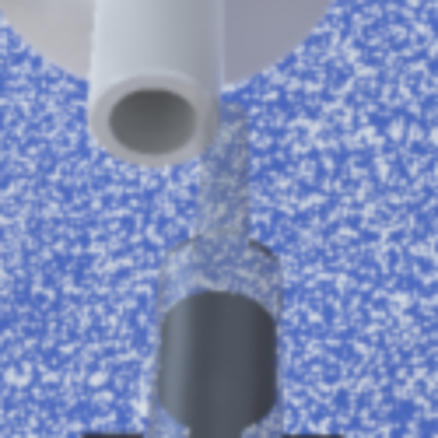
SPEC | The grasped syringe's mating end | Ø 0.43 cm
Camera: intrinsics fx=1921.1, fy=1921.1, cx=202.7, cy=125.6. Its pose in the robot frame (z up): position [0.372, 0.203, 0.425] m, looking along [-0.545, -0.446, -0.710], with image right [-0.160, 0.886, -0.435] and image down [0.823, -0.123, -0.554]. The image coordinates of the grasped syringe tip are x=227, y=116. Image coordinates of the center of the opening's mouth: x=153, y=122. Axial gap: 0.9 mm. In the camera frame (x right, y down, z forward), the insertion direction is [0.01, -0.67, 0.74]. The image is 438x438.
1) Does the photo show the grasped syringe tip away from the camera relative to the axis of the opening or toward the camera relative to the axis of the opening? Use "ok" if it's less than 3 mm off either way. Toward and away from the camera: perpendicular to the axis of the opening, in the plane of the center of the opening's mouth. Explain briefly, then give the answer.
Tip at x=227, y=116, opening at x=153, y=122
Gap along the axis ≈ 0.9 mm
Pushed straight in, it lands at x=227, y=109
Its miss has a component of 14.8 px toward the camera
Scale that way ≈ 9.18 px/mm
Offset = 14.8 / 9.18 = 1.6 mm
Answer: ok
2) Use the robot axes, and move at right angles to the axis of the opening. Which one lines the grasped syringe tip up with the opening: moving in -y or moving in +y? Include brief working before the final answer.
Move right ≈ -5.9 mm, along [-0.14, 0.88, -0.45]
Move away from the camera ≈ 1.6 mm, along [0.25, -0.41, -0.88]
y: -5.9 × 0.88 + 1.6 × -0.41 = -5.8 mm
Answer: -y
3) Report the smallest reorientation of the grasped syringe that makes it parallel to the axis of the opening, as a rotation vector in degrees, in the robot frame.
[0, 0, 1]
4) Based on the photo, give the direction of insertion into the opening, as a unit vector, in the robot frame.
[-0.96, -0.24, -0.16]
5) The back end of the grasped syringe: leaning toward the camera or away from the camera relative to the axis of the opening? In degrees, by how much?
0 degrees
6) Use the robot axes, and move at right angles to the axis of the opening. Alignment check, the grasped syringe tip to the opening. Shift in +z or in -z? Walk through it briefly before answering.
Move right ≈ -5.9 mm, along [-0.14, 0.88, -0.45]
Move away from the camera ≈ 1.6 mm, along [0.25, -0.41, -0.88]
z: -5.9 × -0.45 + 1.6 × -0.88 = 1.2 mm
Answer: +z
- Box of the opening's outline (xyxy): [109, 88, 198, 155]
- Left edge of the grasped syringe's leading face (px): x=206, y=115
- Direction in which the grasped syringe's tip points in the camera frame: [0.03, -0.67, 0.74]
